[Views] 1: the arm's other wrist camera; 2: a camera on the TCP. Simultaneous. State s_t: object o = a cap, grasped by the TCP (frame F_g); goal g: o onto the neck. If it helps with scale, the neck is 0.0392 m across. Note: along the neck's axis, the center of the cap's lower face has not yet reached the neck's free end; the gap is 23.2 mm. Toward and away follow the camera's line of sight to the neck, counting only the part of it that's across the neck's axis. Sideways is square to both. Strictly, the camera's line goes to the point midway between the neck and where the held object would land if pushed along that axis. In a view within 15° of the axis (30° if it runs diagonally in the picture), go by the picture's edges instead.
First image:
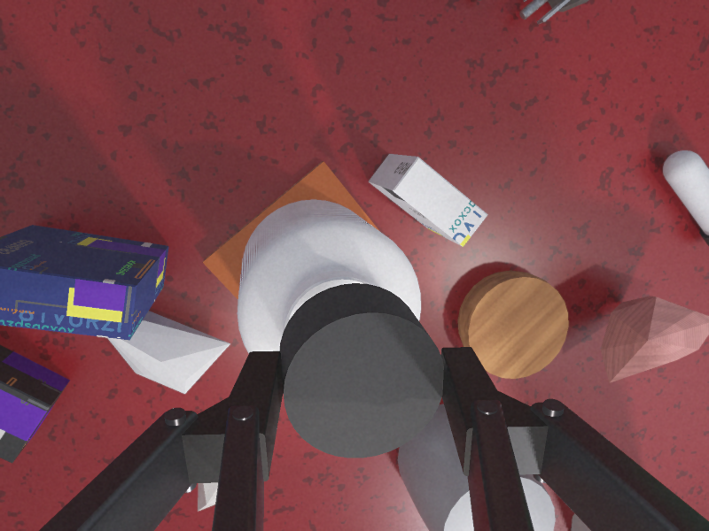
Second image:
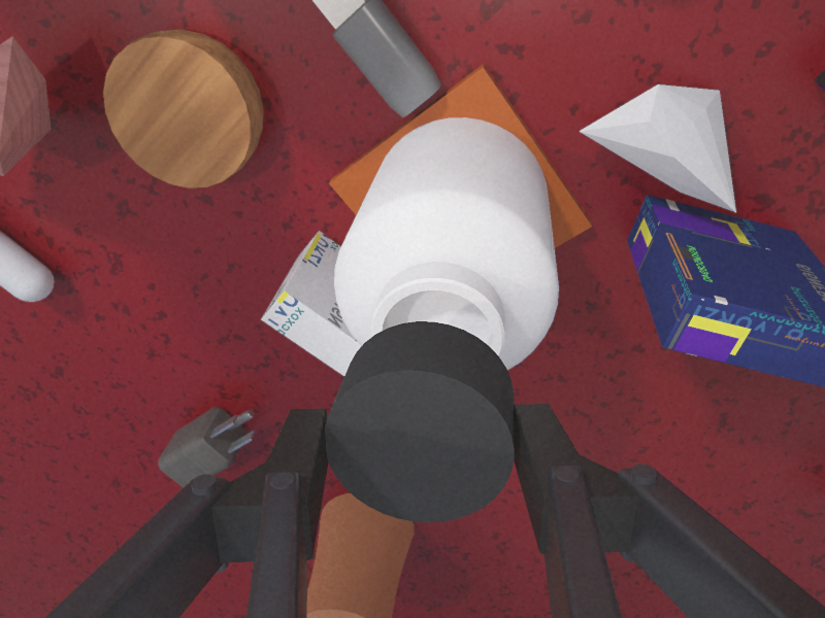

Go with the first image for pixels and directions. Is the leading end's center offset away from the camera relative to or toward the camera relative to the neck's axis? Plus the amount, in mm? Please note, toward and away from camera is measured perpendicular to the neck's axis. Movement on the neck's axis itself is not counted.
Toward, 2.0 mm
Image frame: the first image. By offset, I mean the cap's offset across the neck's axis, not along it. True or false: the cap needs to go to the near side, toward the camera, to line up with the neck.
False
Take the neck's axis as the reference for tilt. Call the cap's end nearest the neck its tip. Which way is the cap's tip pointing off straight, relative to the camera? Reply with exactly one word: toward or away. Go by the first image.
toward
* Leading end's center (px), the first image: (351, 350)
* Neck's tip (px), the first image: (341, 331)
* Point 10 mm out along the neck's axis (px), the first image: (345, 341)
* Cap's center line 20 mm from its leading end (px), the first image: (364, 383)
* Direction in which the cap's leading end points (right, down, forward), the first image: [-0.18, -0.31, 0.93]
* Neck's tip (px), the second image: (436, 337)
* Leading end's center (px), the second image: (428, 395)
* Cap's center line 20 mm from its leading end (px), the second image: (418, 443)
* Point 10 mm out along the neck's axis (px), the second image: (433, 358)
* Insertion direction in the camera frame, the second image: [0.12, -0.54, 0.83]
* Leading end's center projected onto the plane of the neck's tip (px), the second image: (437, 343)
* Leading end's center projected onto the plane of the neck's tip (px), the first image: (340, 326)
